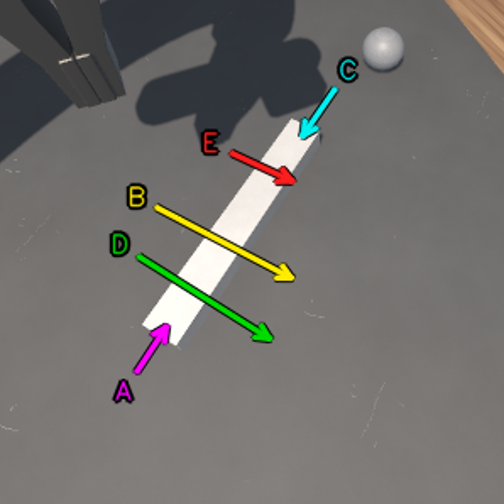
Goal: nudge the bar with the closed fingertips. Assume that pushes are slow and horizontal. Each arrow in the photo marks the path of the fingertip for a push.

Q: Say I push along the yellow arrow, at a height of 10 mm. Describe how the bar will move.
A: It slides, and turns counterclockwise by about 45° (seen from above).
